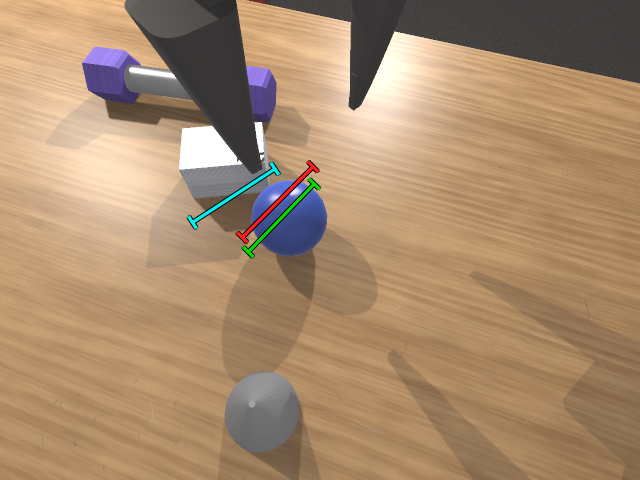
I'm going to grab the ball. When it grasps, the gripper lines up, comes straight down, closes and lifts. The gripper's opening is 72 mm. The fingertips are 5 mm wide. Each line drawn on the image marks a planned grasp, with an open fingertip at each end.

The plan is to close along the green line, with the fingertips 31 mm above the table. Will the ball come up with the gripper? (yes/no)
yes
